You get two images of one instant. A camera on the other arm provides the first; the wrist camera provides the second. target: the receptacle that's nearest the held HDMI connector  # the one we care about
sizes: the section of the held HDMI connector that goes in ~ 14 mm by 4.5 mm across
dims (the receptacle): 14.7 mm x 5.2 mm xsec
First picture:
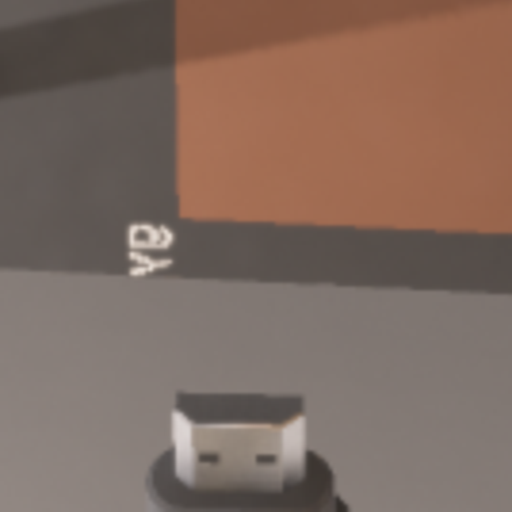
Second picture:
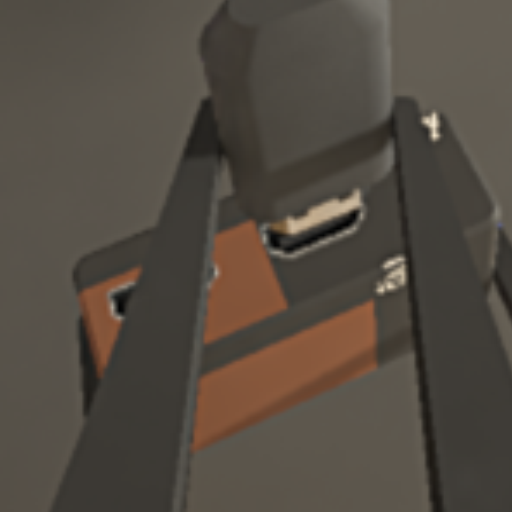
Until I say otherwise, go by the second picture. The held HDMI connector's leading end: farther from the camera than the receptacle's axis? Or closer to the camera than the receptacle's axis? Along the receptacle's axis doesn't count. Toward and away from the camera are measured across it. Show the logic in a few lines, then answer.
The second picture: tip at (319, 205), receptacle at (315, 225)
The first picture: tip at (238, 408), receptacle at (233, 218)
Let g be the gap along the axis, d the offset away from the second picture's camera, and s the offset to the right in the second picture
s ≈ 0.8 mm
In the second picture it looks 2.4 mm out along the axis: 0.42 g + 0.91 d = 2.4
In the first picture it looks 18.8 mm out along the axis: 0.78 g - 0.62 d + 0.12 s = 18.8
Solving: g = 19.1 mm, d = -6.2 mm
So: closer
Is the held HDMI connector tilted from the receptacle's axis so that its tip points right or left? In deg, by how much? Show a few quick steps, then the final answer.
Tip at (319, 205)
30 mm back along its center line: (303, 89)
If it were straight, that would be at (306, 86)
The difference has a component of 3.9 px left
At about 8.8 px/mm, that's 3.9 / 8.8 = 0.4 mm
Its rear end leans asin(0.4 / 30) = 1° that way, so its tip points right
So: right, 1 degree
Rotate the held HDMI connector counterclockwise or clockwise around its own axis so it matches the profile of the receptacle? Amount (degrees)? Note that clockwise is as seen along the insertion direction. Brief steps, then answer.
Across its tip, its midline runs from (269, 226) to (368, 185)
Matched to the receptacle, that would run from (269, 227) to (367, 184)
So it's rolled about 1° clockwise
So: counterclockwise, 1 degree
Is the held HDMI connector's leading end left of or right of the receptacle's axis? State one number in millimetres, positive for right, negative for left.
+0.8
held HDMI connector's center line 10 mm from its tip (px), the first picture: (240, 483)
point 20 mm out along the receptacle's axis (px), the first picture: (234, 368)
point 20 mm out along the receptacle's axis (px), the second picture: (308, 159)
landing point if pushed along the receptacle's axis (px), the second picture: (325, 266)
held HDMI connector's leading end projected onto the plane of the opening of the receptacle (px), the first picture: (237, 259)
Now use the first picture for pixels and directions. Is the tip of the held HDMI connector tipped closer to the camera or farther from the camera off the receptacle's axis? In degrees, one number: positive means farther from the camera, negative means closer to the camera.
+1
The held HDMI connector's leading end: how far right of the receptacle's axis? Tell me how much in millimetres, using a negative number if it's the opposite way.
+0.4
